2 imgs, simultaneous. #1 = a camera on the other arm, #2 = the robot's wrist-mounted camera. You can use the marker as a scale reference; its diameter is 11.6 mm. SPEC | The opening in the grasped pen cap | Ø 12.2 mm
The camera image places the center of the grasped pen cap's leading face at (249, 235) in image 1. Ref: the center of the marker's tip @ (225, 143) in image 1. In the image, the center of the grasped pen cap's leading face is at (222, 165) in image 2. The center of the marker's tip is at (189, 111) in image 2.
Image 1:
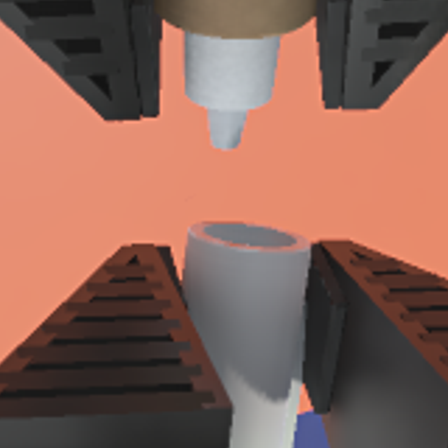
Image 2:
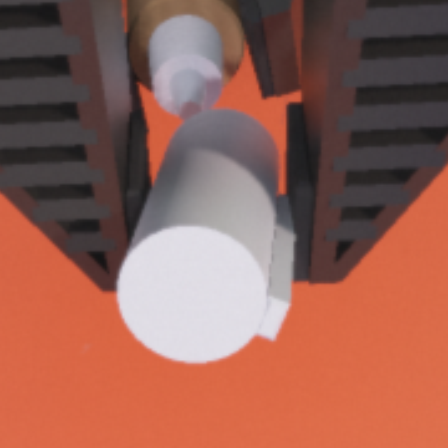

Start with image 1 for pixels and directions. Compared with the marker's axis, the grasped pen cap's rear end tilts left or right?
left
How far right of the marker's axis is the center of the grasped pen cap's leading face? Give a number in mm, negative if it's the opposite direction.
4
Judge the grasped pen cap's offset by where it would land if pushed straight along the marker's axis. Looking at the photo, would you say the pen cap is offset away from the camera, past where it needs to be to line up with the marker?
Yes
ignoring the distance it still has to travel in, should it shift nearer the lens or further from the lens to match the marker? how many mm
nearer the lens, 1 mm
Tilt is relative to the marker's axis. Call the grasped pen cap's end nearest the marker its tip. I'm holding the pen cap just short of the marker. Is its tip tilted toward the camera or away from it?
Away from the camera.
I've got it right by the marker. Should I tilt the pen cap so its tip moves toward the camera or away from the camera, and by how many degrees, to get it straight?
Tip toward the camera, 18°
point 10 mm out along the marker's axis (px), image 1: (220, 215)
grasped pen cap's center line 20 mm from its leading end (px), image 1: (229, 381)
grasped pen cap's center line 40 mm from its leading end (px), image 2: (192, 294)
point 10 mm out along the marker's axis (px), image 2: (192, 152)
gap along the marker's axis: 13 mm
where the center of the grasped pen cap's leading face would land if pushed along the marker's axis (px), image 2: (216, 110)
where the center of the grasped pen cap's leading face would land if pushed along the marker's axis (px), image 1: (256, 141)
